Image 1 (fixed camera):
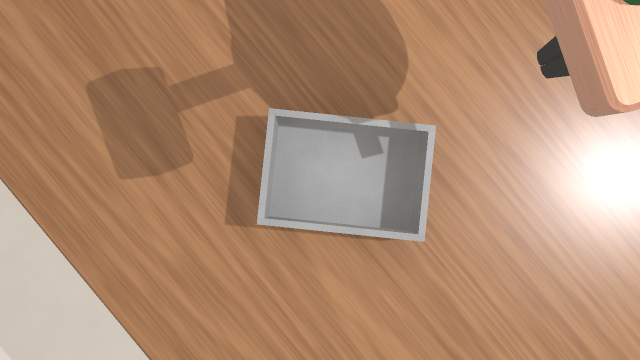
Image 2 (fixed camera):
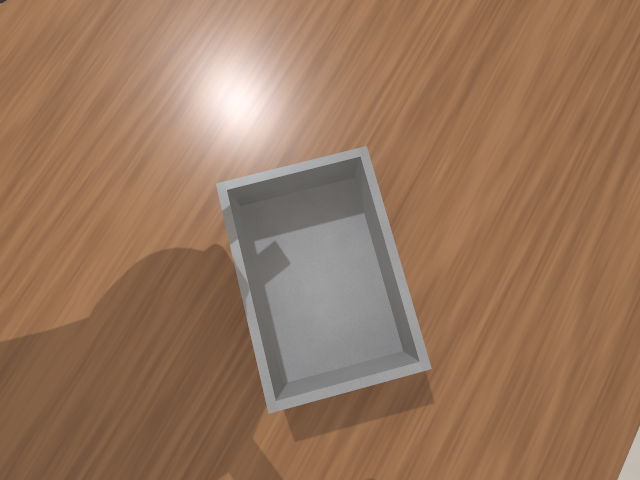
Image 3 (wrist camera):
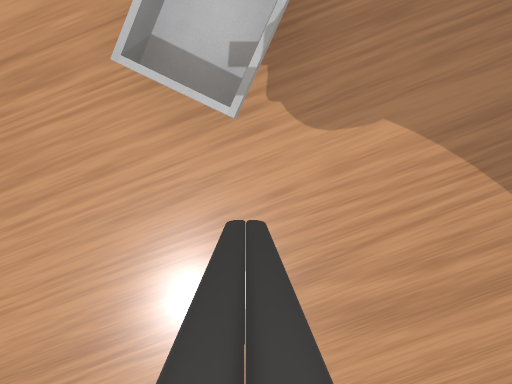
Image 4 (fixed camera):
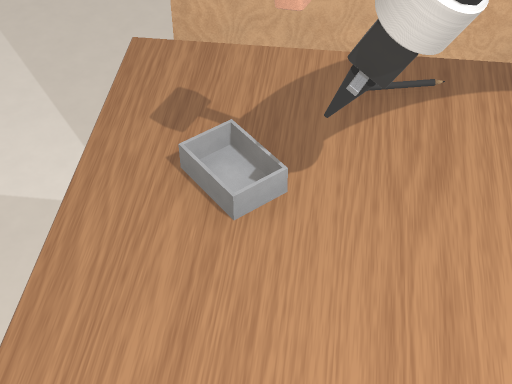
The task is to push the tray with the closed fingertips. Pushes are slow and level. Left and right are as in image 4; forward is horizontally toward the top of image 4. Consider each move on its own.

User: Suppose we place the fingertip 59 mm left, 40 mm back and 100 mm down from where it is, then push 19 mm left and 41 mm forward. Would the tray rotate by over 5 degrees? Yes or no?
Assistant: No

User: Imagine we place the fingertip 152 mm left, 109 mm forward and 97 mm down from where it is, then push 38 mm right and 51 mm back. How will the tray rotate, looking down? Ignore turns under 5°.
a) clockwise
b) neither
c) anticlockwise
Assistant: b

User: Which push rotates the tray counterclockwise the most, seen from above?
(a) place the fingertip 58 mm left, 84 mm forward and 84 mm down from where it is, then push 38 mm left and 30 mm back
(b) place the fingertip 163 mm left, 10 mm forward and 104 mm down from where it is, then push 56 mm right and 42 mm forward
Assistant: (a)

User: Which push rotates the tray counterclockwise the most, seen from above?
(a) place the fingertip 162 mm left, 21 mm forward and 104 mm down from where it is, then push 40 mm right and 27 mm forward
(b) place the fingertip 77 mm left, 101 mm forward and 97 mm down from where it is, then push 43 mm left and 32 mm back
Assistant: (b)

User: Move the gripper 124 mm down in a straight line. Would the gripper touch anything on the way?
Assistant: Yes.
